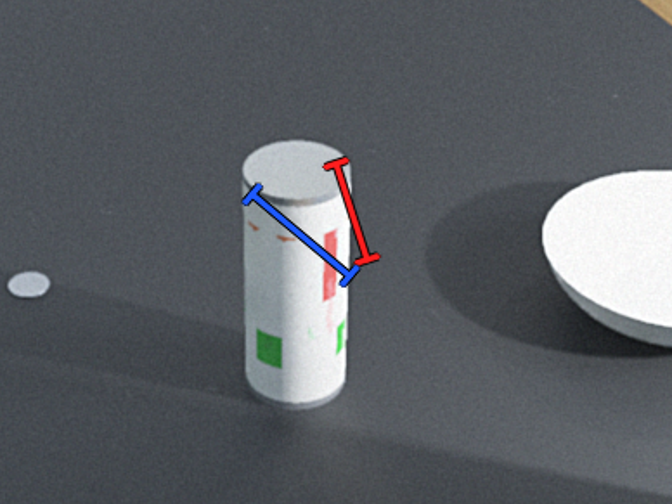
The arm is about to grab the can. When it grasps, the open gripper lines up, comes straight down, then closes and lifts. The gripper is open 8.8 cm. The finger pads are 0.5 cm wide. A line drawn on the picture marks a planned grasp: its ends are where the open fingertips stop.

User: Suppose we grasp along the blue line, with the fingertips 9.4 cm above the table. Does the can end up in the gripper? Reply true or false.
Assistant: true
